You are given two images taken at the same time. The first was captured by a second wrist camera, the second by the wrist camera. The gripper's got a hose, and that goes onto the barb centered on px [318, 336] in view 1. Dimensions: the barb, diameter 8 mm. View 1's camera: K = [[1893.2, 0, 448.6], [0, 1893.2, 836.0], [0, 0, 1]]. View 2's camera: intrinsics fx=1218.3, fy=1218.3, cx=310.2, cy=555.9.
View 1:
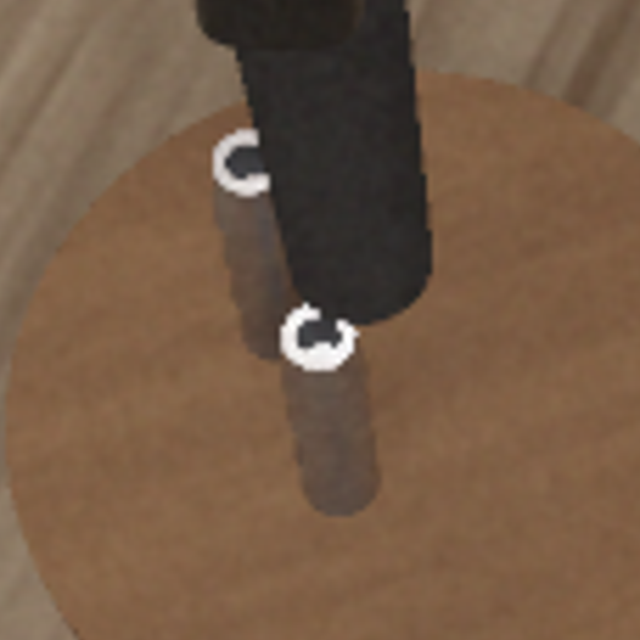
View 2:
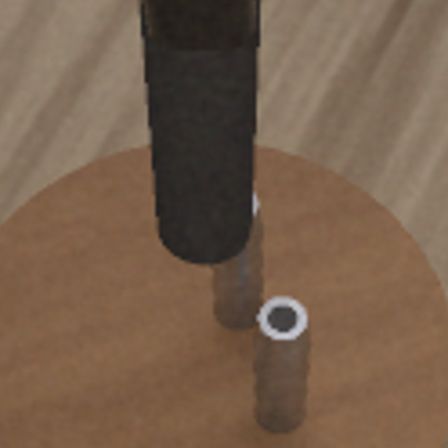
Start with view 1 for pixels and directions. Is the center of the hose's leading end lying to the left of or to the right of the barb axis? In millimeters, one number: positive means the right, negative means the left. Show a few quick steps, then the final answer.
Leading end at (361, 261), barb at (318, 336)
Gap along the axis ≈ 2.8 mm
Pushed straight on, it lands at (363, 279)
Its miss has a component of 51.2 px to the right
Scale that way ≈ 11.68 px/mm
Offset = 51.2 / 11.68 = 4.4 mm
Final answer: 4.4
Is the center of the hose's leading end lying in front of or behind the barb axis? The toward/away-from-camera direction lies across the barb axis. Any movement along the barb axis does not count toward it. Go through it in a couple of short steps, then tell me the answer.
View 1: leading end at (361, 261), barb at (318, 336)
View 2: leading end at (204, 226), barb at (234, 203)
Let g be the gap along the axis, d the offset away from view 1's camera, and s the offset to the right in view 1
s ≈ 4.4 mm
In view 1 it looks 5.6 mm out along the axis: 0.51 g + 0.86 d - 0.02 s = 5.6
In view 2 it looks -2.7 mm out along the axis: 0.57 g - 0.82 d - 0.06 s = -2.7
Solving: g = 2.8 mm, d = 4.9 mm
Final answer: Behind
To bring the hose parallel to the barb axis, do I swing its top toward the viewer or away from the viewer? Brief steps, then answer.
If it were straight, the hose would be seen about 32° from end-on
It's seen about 31° from end-on
Its top leans 32 - 31 = 1° toward the viewer, so its leading end points away from the viewer
Final answer: Away
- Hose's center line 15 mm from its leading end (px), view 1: (343, 158)
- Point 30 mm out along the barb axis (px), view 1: (284, 113)
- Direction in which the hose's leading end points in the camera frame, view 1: [0.05, 0.23, 0.97]
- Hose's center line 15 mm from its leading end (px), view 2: (203, 149)
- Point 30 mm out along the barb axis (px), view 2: (228, 43)
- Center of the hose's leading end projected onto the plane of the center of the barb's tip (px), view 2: (205, 238)
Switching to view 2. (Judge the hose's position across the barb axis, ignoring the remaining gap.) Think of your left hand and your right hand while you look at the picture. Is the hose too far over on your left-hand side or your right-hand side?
It's too far over on the left-hand side.
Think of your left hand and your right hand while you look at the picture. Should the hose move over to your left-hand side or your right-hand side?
It should move over to the right-hand side.
